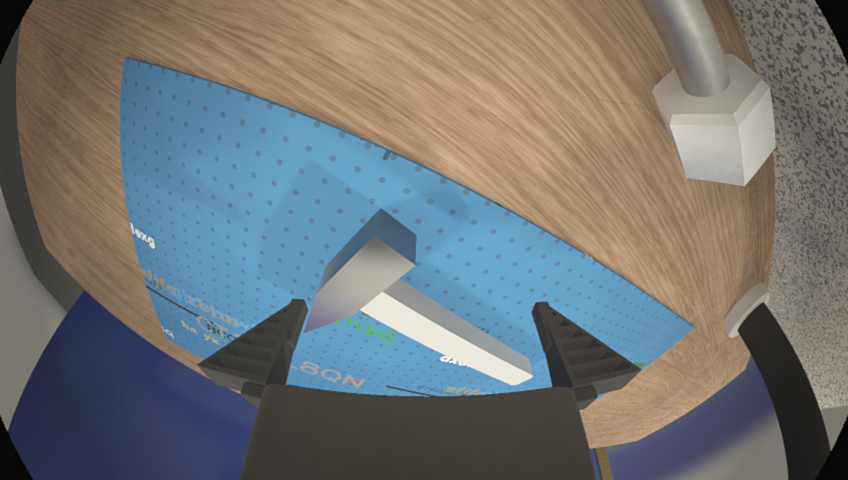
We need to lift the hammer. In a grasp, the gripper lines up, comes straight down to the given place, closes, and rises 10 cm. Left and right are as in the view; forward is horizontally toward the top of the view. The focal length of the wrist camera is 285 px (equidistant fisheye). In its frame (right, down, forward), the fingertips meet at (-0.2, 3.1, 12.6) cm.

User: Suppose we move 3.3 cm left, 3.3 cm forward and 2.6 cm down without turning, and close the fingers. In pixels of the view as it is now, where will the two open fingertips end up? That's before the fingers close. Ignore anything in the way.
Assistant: (251, 217) and (466, 218)

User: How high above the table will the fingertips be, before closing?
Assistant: 0.3 cm

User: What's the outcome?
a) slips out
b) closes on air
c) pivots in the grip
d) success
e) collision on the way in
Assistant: a
